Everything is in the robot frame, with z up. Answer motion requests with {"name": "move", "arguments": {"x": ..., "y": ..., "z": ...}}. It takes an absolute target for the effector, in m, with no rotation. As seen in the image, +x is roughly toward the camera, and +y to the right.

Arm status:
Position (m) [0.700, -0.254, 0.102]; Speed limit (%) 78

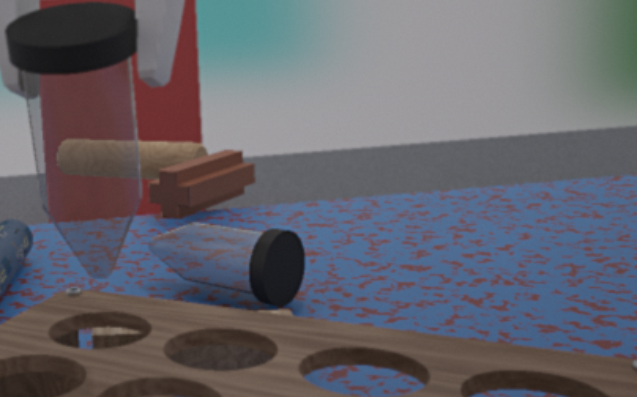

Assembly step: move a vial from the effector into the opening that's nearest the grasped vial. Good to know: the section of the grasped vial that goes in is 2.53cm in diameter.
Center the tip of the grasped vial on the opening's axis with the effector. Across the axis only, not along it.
{"name": "move", "arguments": {"x": 0.692, "y": -0.255, "z": 0.102}}
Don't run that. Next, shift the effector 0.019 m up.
{"name": "move", "arguments": {"x": 0.700, "y": -0.254, "z": 0.121}}
